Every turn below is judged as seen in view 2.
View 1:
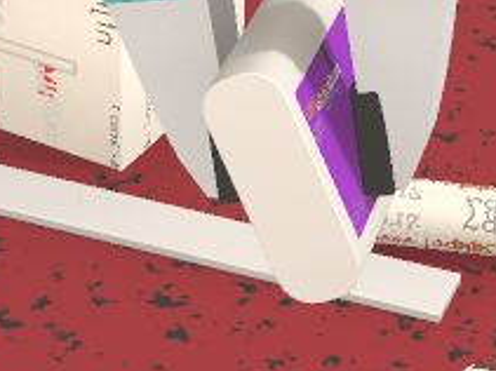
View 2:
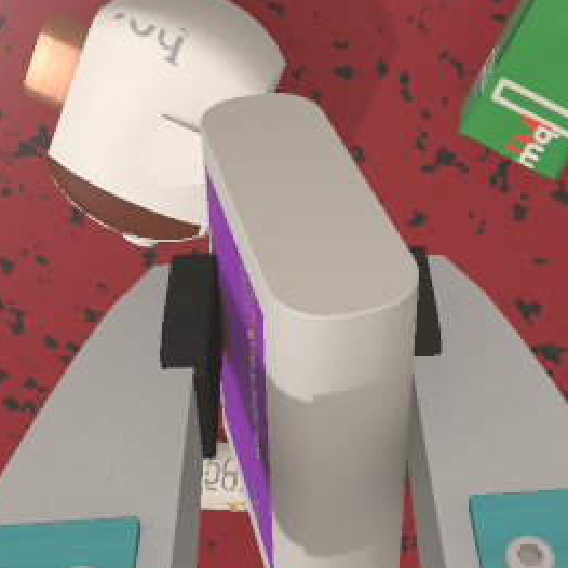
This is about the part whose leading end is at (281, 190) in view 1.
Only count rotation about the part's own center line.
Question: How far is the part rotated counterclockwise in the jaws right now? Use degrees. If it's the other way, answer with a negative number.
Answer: +15

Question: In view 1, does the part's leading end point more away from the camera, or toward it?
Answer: toward
